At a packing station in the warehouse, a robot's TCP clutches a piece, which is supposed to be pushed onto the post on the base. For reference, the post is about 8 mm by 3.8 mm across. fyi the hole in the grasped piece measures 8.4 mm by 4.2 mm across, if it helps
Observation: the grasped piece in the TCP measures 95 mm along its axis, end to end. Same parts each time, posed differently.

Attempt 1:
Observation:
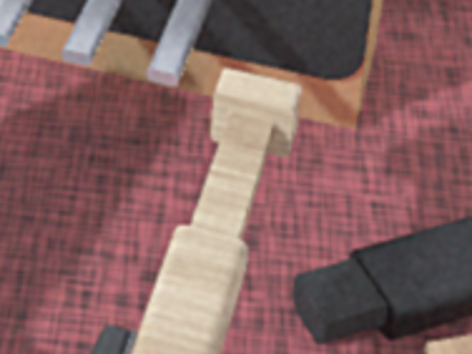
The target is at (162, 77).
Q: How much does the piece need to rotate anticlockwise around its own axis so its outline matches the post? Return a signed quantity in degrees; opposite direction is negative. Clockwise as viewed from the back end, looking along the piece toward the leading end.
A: 0

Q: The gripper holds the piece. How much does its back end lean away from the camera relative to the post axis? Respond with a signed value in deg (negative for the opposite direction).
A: 0

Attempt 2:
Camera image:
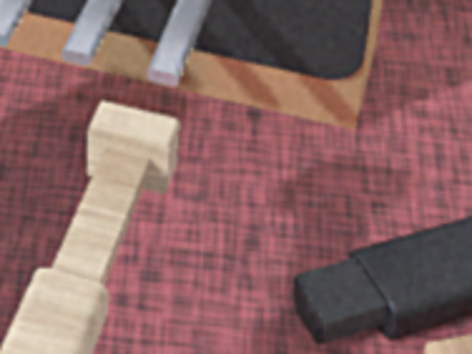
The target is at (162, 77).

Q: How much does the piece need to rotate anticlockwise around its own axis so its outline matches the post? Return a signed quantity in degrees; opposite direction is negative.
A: 0

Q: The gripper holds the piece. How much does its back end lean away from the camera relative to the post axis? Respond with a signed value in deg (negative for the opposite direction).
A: 0

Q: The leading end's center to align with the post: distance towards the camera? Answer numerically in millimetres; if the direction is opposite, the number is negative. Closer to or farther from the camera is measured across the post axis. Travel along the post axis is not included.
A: -0.1

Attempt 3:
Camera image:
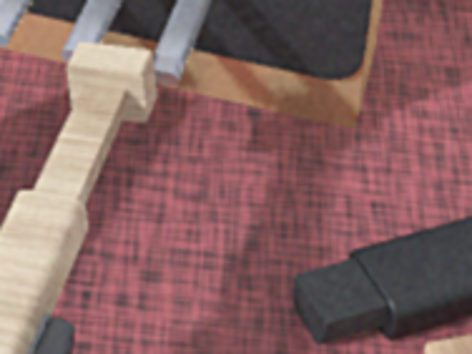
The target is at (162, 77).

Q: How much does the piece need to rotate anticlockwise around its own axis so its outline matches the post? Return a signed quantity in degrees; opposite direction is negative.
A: -8

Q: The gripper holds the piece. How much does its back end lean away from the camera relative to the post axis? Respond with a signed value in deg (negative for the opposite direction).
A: 0

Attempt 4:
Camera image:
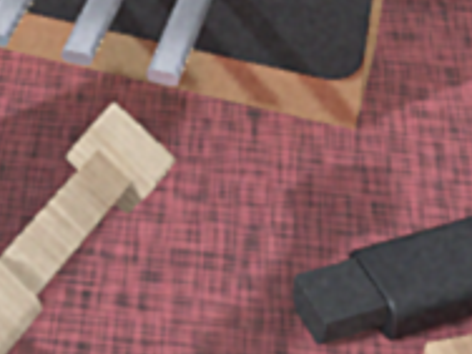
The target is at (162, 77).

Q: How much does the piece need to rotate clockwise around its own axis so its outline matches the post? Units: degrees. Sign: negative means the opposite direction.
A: -28

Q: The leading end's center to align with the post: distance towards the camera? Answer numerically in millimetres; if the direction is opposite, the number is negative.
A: -2.3

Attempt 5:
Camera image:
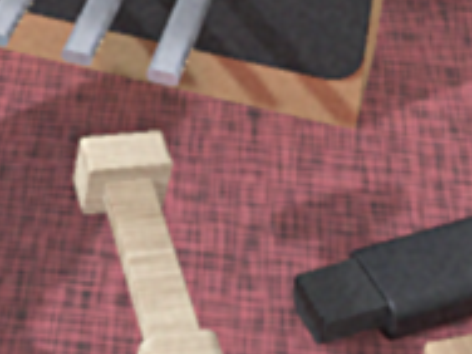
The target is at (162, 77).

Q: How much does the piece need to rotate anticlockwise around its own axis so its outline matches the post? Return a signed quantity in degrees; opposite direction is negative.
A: +6

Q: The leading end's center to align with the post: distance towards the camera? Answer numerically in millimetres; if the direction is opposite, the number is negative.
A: -0.5

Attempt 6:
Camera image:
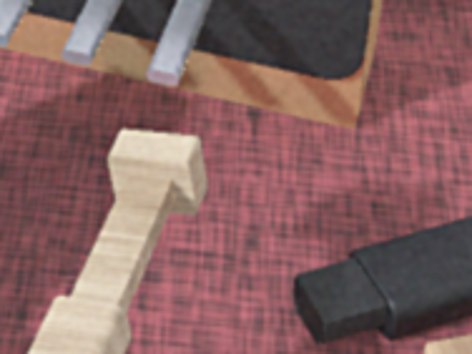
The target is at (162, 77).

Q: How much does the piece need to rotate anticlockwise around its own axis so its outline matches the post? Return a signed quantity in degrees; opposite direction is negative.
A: -12

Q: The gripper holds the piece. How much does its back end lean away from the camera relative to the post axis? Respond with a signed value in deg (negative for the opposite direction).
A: 0

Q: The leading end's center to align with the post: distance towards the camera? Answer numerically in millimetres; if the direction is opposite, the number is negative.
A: -2.5

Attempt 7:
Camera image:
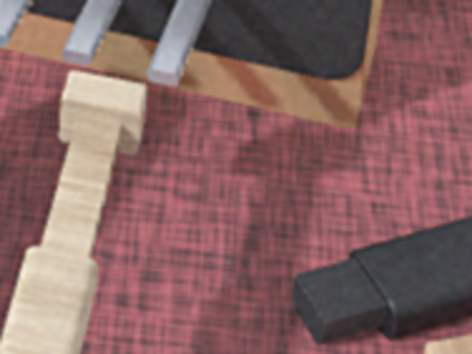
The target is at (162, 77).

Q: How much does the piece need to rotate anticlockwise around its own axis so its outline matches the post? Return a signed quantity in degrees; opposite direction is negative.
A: +3

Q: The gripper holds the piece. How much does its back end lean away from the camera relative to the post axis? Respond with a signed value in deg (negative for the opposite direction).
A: +4

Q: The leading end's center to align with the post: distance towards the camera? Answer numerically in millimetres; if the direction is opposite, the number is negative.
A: +5.0

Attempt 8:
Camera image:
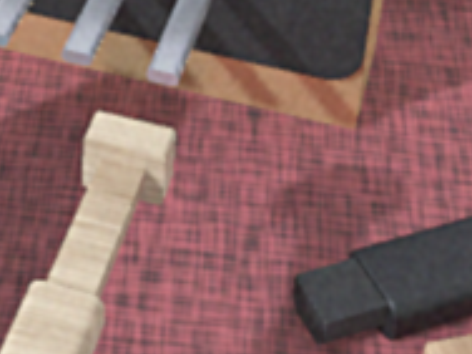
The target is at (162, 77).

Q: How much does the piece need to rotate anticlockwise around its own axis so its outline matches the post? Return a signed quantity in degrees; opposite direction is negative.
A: 0

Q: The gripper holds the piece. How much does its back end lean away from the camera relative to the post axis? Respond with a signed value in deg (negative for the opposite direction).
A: 0

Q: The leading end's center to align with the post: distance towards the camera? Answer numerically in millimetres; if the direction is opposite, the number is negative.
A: 0.0
